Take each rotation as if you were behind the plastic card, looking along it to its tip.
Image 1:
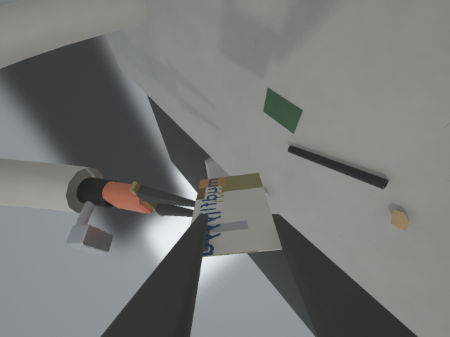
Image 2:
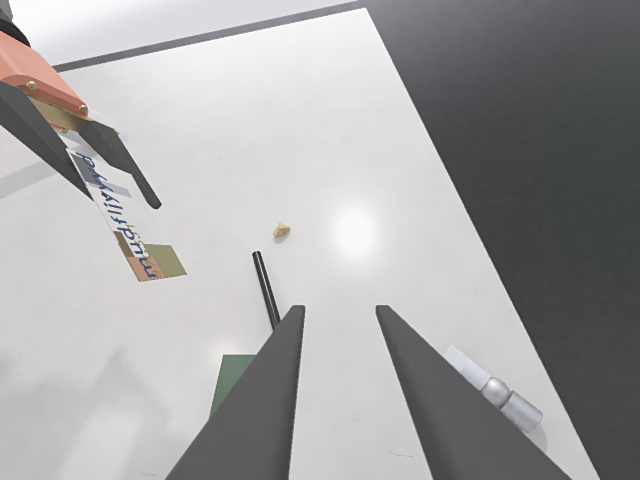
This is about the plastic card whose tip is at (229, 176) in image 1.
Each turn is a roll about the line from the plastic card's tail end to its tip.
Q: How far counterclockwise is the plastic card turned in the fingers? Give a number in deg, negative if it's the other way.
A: +8
